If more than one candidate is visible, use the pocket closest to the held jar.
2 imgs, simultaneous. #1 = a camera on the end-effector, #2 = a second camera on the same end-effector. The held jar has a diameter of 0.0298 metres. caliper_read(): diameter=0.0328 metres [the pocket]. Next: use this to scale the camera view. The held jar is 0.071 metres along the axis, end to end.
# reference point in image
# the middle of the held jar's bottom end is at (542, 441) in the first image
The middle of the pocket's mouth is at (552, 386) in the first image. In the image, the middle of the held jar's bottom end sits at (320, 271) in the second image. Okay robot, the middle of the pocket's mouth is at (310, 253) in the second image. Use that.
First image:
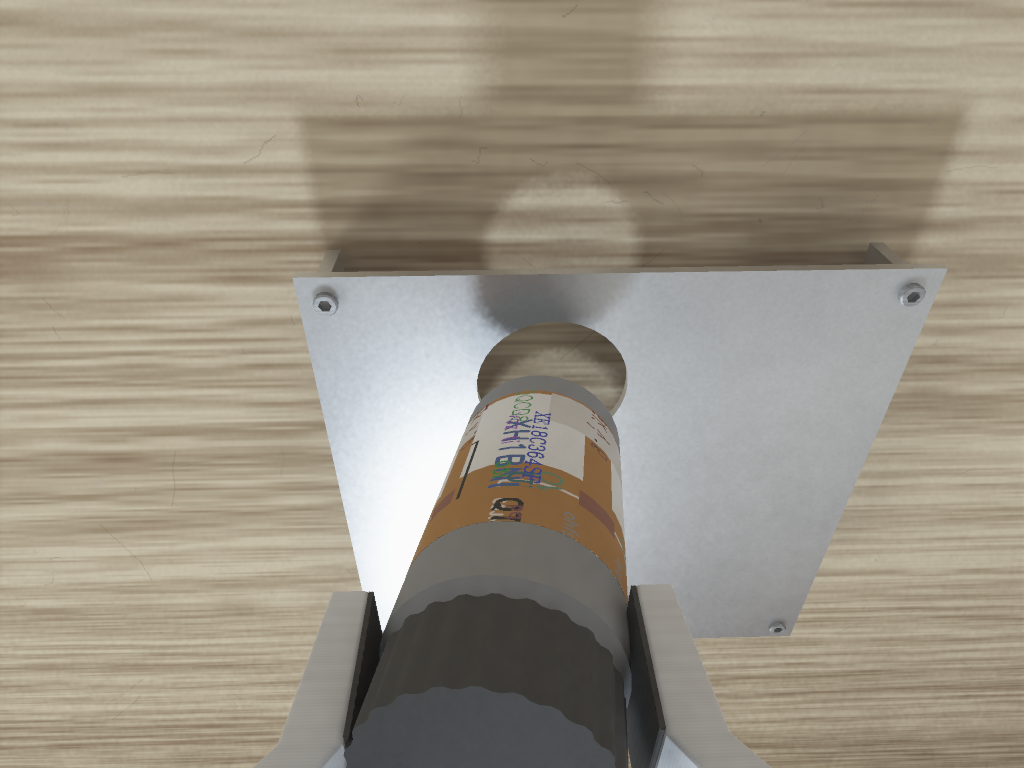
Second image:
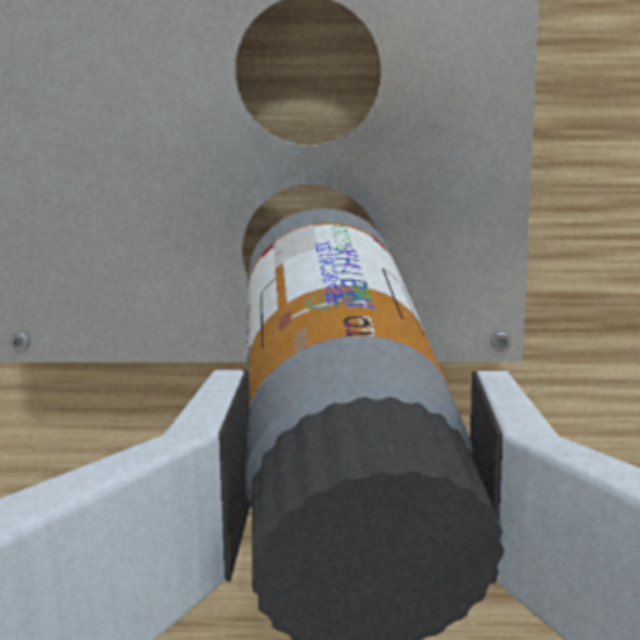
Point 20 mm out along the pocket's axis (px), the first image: (560, 448)
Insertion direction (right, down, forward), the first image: [-0.03, -0.59, 0.80]
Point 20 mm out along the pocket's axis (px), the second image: (303, 276)
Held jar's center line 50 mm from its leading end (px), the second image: (353, 436)
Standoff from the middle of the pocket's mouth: 17 mm
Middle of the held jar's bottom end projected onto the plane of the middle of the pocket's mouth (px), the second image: (324, 251)
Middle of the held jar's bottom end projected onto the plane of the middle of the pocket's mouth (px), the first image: (537, 388)
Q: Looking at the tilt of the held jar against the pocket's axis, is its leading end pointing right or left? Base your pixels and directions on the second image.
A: Left
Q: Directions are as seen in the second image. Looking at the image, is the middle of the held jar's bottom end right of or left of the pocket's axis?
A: Right
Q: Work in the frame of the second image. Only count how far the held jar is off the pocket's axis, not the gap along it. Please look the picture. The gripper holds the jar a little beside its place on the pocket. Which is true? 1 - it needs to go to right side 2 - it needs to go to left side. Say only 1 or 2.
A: 2
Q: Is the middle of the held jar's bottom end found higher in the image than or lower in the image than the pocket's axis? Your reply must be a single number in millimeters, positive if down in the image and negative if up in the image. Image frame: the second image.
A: 0
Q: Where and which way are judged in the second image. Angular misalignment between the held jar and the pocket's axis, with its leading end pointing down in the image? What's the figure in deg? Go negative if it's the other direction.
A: -12
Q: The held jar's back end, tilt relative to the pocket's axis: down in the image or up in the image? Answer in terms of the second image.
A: Down
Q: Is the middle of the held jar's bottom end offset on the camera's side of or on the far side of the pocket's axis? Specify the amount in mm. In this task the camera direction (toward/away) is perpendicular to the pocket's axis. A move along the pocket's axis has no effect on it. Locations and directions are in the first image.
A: 0 mm
